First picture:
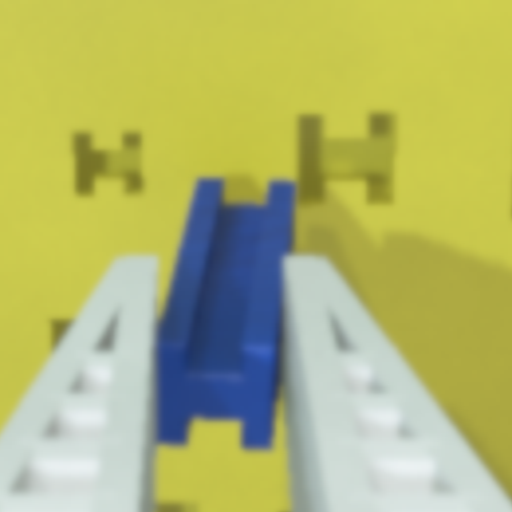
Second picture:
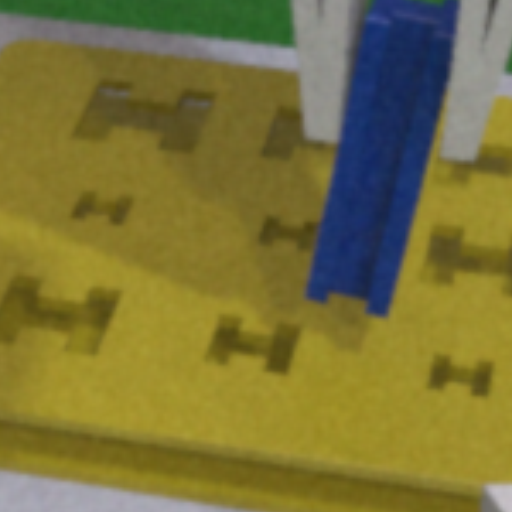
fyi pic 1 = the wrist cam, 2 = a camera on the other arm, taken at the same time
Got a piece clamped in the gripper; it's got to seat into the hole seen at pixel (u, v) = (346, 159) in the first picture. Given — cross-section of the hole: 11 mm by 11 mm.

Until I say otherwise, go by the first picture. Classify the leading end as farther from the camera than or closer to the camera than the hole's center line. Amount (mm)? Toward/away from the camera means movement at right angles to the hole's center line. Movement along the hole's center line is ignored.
Farther, 2.7 mm
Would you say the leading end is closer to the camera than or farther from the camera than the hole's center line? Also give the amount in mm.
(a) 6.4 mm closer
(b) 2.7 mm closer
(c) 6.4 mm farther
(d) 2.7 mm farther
d
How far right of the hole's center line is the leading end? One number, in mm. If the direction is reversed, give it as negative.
-12.1
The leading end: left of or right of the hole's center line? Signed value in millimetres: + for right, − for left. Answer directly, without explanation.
-12.1
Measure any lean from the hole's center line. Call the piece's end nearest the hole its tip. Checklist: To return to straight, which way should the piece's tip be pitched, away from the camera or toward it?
The tip should be pitched 2° away from the camera.
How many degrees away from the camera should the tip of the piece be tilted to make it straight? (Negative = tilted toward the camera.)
2°
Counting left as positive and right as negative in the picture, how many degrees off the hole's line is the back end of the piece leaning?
6°
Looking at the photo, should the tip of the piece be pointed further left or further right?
It should be pointed further left.
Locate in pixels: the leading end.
[246, 222]
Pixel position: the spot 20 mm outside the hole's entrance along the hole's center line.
[361, 223]
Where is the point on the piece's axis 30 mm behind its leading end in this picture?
[222, 354]
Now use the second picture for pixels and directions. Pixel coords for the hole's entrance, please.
[253, 344]
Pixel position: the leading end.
[351, 288]
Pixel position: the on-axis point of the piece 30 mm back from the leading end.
[403, 74]
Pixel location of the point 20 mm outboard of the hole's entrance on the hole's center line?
[262, 212]
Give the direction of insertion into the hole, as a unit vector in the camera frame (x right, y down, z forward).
[0.00, 0.74, 0.67]
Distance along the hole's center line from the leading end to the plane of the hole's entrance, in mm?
7.7 mm
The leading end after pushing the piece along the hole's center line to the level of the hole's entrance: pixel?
[346, 337]
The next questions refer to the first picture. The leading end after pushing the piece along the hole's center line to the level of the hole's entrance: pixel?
[244, 198]
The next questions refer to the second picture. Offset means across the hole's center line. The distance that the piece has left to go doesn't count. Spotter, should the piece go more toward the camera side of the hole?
Yes
